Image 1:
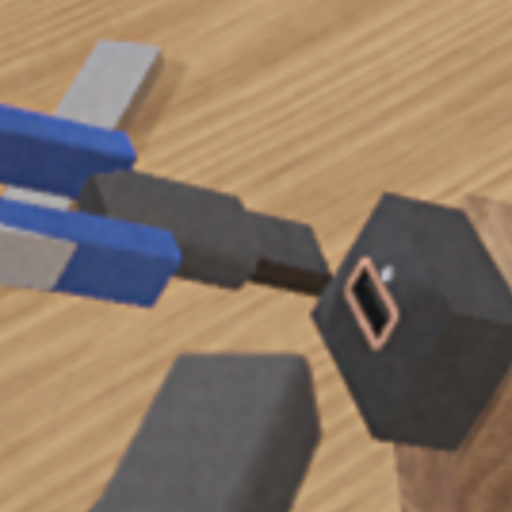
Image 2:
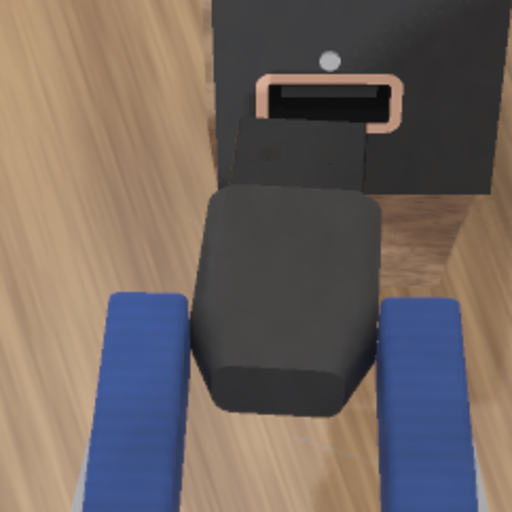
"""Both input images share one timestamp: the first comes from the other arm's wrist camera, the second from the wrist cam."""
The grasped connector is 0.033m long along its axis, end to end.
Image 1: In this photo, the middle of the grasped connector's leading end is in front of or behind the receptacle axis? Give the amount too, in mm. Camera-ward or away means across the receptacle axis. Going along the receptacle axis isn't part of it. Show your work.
Image 1: tip at (315, 261), receptacle at (371, 302)
Image 2: tip at (302, 137), receptacle at (329, 103)
Let g be the gap along the axis, d the offset away from image 1's camera, and s the offset downward in image 1
s ≈ -4.2 mm
In image 1 it looks 8.7 mm out along the axis: 0.84 g + 0.54 d = 8.7
In image 2 it looks -2.5 mm across the axis (right is positive): -0.86 d + 0.52 s = -2.5
Solving: g = 10.1 mm, d = 0.4 mm
Final answer: 0.4 mm behind
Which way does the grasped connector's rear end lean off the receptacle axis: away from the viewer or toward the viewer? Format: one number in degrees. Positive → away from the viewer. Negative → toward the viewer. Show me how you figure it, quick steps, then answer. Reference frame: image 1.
If it were straight, the grasped connector would be seen about 59° from end-on
It's seen about 62° from end-on
Its rear end leans 62 - 59 = 3° away from the viewer, so its tip points toward the viewer
Final answer: 3
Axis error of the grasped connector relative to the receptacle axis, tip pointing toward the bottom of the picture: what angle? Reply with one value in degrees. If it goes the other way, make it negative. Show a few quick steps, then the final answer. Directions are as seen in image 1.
Tip at (315, 261)
30 mm back along its center line: (116, 215)
If it were straight, that would be at (119, 222)
The difference has a component of 6.5 px toward the top of the picture
At about 7.57 px/mm, that's 6.5 / 7.57 = 0.9 mm
Its rear end leans asin(0.9 / 30) = 2° that way, so its tip points toward the bottom of the picture
Final answer: 2
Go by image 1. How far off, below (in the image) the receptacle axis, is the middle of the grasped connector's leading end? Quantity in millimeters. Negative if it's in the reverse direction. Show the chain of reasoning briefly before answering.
Tip at (315, 261), receptacle at (371, 302)
Gap along the axis ≈ 10.1 mm
Pushed straight in, it lands at (376, 273)
Its miss has a component of 29.3 px toward the top of the picture
Scale that way ≈ 6.94 px/mm
Offset = 29.3 / 6.94 = 4.2 mm
Final answer: -4.2
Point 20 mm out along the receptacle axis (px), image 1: (248, 279)
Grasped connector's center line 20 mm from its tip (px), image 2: (288, 279)
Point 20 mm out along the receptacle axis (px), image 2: (330, 233)
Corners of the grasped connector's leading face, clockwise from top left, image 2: (239, 115), (367, 121), (365, 159), (239, 153)
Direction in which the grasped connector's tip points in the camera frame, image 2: [0.07, -0.71, 0.70]
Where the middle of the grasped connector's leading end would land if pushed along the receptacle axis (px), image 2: (303, 75)
